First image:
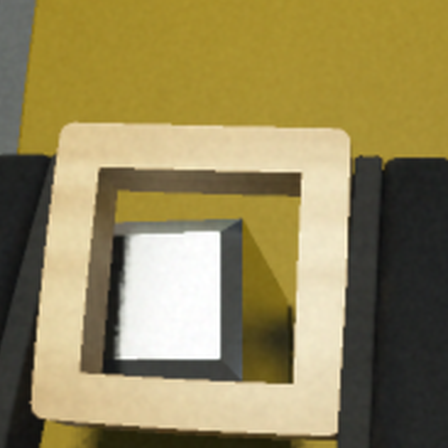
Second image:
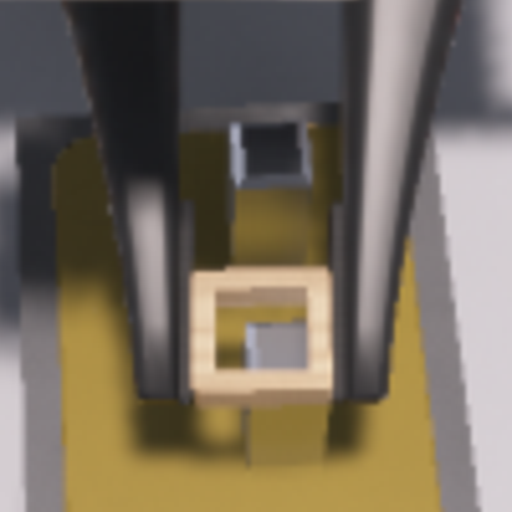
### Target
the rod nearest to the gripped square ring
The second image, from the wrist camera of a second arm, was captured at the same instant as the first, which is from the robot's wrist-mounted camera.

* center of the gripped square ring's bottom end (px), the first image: (204, 289)
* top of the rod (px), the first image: (156, 295)
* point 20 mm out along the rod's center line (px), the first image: (63, 203)
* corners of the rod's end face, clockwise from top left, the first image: (99, 235), (219, 232), (218, 357), (94, 358)
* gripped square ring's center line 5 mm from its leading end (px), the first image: (191, 272)
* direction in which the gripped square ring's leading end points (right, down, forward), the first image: [-0.05, 0.39, 0.92]
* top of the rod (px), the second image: (288, 352)
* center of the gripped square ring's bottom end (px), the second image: (262, 346)
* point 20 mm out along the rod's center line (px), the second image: (294, 285)
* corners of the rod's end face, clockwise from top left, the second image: (255, 327), (316, 324), (321, 378), (259, 382)
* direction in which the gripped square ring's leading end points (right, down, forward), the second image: [0.04, 0.43, 0.90]
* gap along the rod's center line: 2.1 mm
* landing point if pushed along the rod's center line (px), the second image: (261, 353)
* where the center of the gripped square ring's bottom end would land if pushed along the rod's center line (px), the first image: (210, 297)
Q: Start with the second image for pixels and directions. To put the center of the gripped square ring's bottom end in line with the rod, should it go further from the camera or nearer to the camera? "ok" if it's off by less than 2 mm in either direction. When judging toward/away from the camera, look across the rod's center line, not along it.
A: ok
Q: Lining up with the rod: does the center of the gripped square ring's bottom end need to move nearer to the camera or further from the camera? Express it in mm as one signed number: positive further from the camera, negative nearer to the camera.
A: +0.3
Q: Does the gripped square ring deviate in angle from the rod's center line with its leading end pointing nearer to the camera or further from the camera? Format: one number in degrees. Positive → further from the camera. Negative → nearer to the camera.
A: -1
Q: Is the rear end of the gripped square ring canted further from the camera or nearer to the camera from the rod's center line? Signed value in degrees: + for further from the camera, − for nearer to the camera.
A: +1
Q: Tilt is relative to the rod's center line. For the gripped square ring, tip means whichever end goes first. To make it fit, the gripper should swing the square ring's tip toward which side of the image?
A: Left
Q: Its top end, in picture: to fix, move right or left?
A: right
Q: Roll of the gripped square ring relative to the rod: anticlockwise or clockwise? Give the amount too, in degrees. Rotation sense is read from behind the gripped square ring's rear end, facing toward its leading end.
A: 3° clockwise
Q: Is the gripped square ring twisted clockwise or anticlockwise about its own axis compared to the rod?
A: clockwise
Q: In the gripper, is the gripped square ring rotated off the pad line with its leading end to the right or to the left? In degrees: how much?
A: Unclear from this view: probably between 16° left and 18° right. A closer look or another angle would help.
